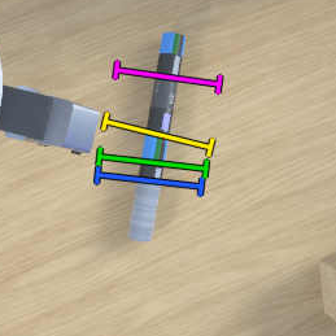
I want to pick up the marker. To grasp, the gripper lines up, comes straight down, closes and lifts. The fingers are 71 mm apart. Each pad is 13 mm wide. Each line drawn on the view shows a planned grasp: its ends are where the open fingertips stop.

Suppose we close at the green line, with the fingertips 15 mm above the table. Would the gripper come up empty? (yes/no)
yes
